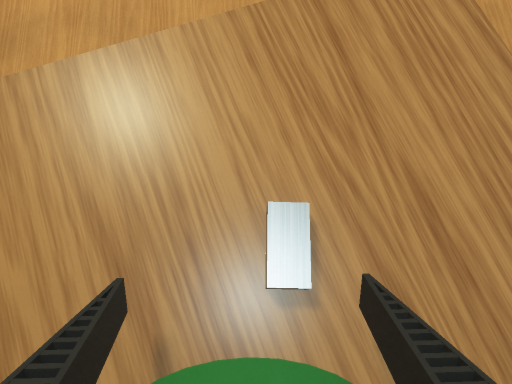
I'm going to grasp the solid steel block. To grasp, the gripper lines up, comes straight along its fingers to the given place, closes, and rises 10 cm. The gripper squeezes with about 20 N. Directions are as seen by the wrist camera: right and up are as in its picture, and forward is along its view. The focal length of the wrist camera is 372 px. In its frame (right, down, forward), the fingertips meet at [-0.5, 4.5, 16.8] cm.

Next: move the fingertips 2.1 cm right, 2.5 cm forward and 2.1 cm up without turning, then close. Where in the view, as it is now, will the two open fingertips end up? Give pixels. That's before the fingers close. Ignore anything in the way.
[184, 241] and [388, 238]

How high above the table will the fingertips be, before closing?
1.5 cm

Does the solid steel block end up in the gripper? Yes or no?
Yes

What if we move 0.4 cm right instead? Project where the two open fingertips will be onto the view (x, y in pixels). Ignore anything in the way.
[135, 295] and [369, 290]

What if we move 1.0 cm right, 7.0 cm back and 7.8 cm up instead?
[69, 65] and [471, 67]

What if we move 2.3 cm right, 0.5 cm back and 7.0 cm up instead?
[174, 135] and [415, 134]

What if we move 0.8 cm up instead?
[125, 277] and [360, 273]
